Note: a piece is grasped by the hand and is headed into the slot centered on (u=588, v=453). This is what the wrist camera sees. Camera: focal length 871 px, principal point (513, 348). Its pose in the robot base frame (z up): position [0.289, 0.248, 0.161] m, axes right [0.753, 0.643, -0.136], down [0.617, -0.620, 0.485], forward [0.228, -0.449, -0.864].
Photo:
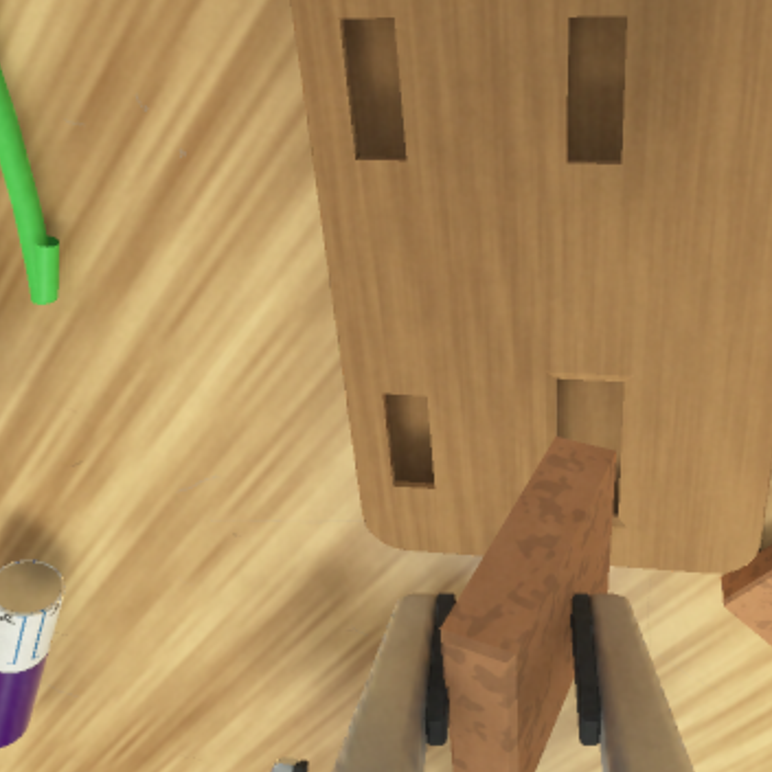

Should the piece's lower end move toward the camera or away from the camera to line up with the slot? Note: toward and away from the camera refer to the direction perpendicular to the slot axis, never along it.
away
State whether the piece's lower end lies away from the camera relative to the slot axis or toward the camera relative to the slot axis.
toward
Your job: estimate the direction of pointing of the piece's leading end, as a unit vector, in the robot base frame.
[0.16, 0.21, -0.97]
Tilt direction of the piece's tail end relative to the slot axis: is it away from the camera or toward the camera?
away
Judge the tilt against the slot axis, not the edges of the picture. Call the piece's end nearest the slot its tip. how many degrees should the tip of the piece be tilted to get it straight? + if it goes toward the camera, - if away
-3.8°
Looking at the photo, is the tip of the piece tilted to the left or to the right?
To the right.
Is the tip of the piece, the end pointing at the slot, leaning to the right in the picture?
Yes
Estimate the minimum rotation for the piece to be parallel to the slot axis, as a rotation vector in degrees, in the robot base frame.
[-12, 9, 0]
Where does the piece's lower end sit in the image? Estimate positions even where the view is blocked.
(584, 517)
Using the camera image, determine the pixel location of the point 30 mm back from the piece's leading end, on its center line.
(510, 667)
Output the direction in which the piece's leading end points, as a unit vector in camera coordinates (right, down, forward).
[0.38, -0.50, 0.78]
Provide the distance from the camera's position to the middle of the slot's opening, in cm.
18.6 cm
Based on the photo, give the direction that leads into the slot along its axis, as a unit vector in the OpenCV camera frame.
[0.14, -0.48, 0.86]
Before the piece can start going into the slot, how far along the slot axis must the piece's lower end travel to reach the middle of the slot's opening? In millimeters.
44 mm
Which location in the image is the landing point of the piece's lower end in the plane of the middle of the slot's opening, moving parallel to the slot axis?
(598, 374)
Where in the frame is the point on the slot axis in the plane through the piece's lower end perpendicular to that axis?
(572, 606)
